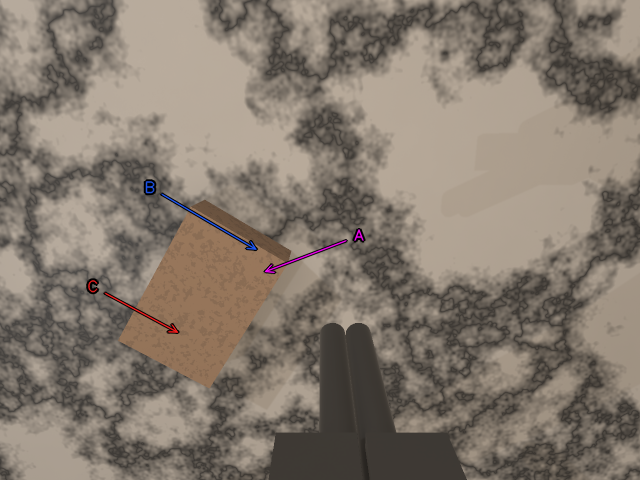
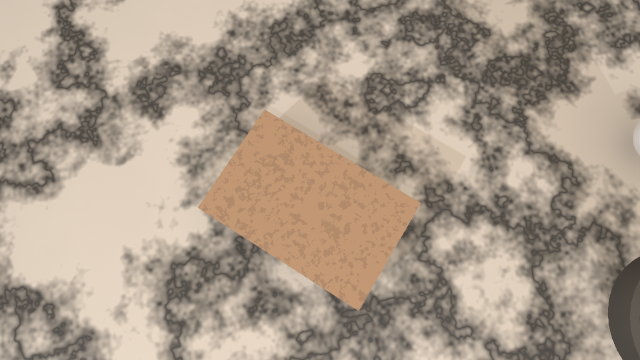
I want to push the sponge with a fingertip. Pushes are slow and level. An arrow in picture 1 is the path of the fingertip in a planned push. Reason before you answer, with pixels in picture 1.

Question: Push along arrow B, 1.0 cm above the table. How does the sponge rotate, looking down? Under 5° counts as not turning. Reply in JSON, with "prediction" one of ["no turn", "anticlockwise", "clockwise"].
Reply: Center of mass: (207, 294)
Path: (161, 194) to (255, 249)
Looking along the push, its line passes 4.5 cm left of the center of mass.
Pushing on the left turns it clockwise.
Answer: {"prediction": "clockwise"}
